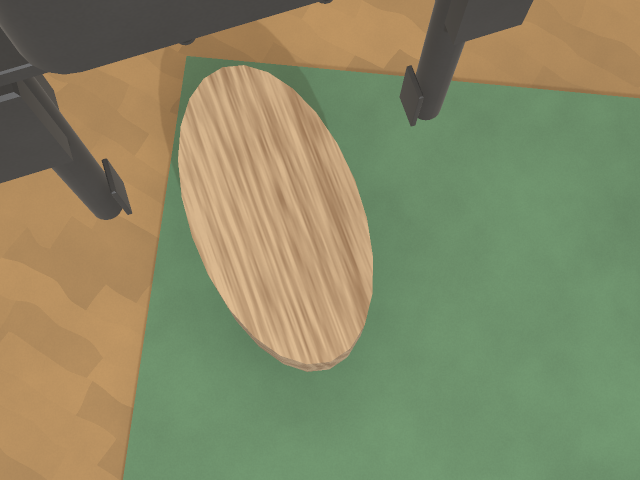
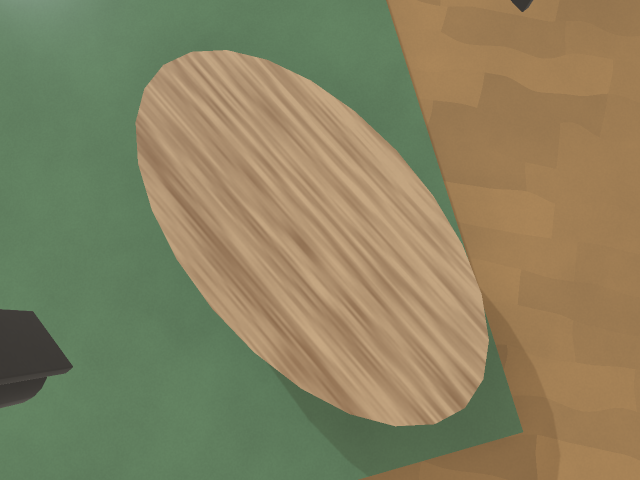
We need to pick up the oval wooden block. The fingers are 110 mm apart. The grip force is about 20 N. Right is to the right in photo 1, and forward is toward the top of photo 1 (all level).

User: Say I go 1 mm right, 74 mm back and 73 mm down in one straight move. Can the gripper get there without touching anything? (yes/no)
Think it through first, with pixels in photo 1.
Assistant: Path of the gripper's tip: (268, 154) to (276, 369)
Height above the table: 109 mm to 36 mm
Nothing is in the way.
Answer: yes
